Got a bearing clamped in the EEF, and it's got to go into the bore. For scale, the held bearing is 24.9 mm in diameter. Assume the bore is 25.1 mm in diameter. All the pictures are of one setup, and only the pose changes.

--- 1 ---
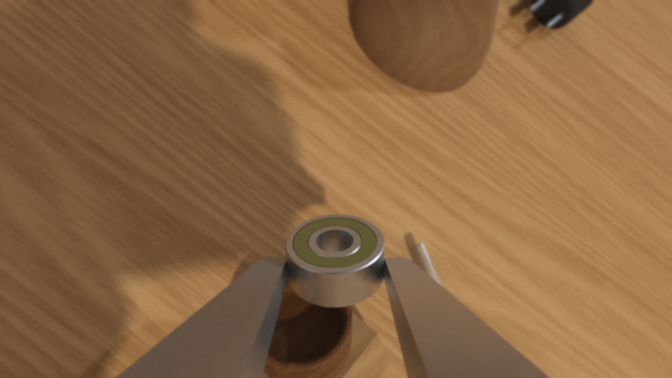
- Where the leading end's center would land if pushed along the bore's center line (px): [336, 298]
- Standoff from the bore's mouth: 14.8 mm

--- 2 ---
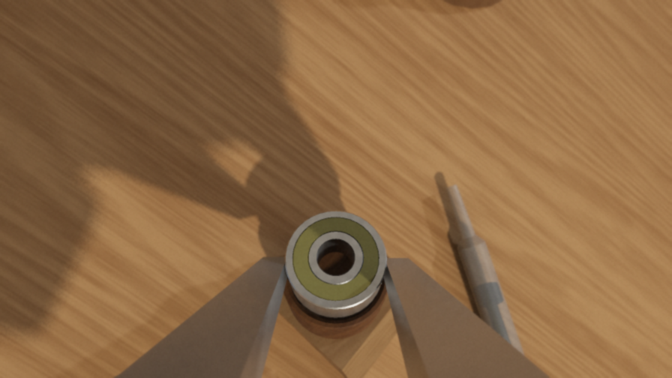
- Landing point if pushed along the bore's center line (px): [335, 272]
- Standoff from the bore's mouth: 2.6 mm

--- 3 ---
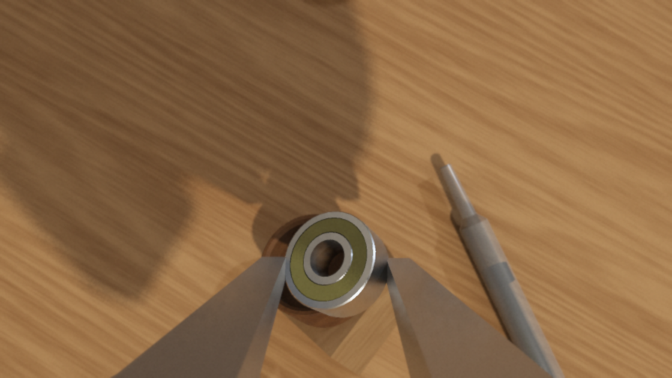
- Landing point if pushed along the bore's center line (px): [347, 272]
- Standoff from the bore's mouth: 3.3 mm

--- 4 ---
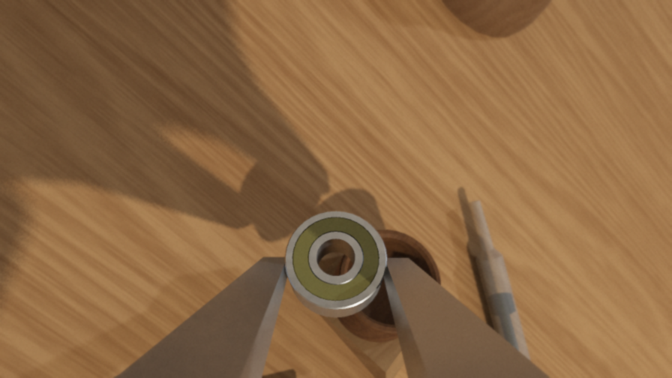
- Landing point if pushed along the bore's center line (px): [332, 275]
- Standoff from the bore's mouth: 6.0 mm
